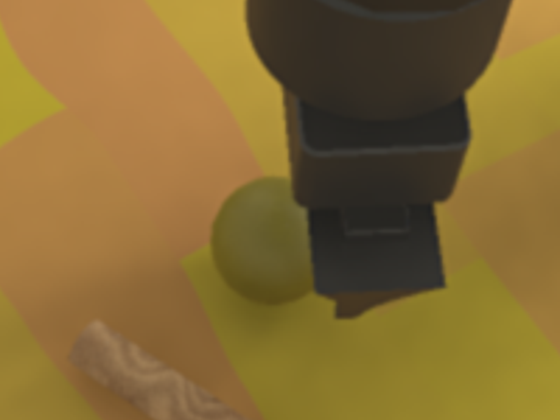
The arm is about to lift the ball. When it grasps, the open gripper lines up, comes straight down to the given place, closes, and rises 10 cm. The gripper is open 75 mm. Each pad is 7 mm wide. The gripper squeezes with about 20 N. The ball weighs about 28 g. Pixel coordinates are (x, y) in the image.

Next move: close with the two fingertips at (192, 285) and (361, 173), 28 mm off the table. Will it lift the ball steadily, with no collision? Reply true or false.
true
